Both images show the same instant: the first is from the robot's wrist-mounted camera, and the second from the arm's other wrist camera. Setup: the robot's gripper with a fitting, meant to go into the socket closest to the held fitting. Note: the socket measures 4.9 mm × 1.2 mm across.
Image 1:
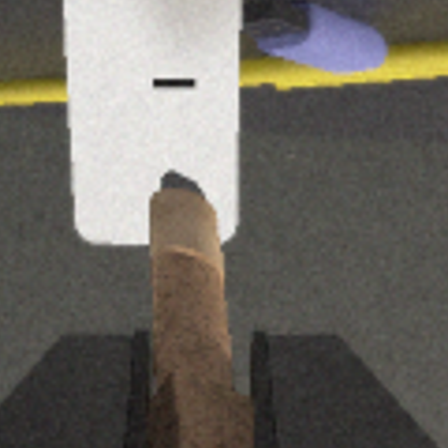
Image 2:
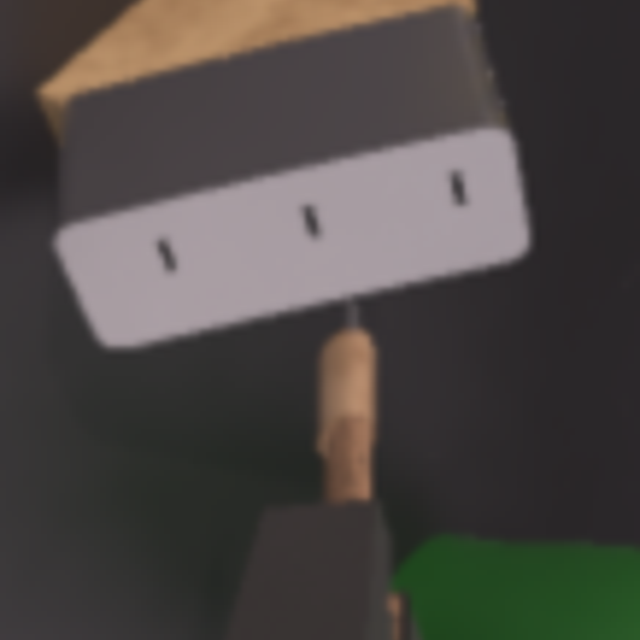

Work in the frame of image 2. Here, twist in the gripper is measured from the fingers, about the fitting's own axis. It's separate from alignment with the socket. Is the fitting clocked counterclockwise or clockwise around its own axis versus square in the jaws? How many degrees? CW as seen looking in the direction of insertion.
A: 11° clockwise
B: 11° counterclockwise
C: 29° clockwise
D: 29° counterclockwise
C
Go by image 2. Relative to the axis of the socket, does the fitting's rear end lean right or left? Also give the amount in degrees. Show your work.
Tip at [345, 308]
20 mm back along its center line: [347, 454]
If it were straight, that would be at [368, 457]
The difference has a component of 20.3 px left
At about 10.77 px/mm, that's 20.3 / 10.77 = 1.9 mm
Its rear end leans asin(1.9 / 20) = 5° that way, so its tip points right
=> left, 5°
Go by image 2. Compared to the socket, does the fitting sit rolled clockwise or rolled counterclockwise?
clockwise
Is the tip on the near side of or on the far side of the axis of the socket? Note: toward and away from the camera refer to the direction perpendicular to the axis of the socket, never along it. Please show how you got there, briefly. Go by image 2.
Image 2: tip at [345, 308], socket at [311, 221]
Image 1: tip at [181, 177], socket at [173, 83]
Let g be the gap along the axis, d the offset away from image 2's camera, and s the offset to the right in image 2
s ≈ 2.2 mm
In image 2 it looks 9.2 mm out along the axis: 0.66 g + 0.75 d - 0.01 s = 9.2
In image 1 it looks 1.2 mm across the axis (right is positive): -1.0 d - 0.06 s = 1.2
Solving: g = 15.5 mm, d = -1.3 mm
=> near side
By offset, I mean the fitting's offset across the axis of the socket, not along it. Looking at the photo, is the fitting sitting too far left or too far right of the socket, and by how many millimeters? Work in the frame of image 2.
Too far right, 2.2 mm
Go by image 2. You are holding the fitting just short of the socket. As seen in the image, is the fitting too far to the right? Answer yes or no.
Yes
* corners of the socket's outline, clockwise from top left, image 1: [152, 79], [195, 79], [195, 88], [152, 87]
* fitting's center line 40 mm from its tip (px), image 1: [197, 423]
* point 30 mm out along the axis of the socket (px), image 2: [340, 425]
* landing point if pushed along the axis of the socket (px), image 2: [329, 209]
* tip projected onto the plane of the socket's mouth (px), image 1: [183, 100]
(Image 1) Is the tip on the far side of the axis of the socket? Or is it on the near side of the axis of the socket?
far side
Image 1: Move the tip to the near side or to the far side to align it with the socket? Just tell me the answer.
near side
